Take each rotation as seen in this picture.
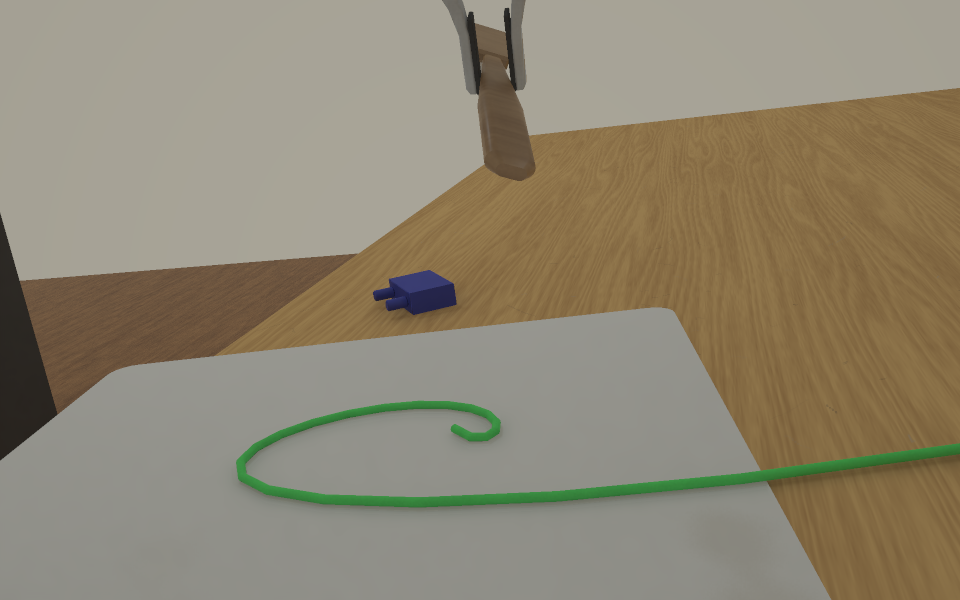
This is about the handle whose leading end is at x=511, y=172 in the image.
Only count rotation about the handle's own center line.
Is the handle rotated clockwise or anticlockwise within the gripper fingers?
clockwise
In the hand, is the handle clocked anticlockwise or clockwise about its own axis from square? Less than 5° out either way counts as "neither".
clockwise
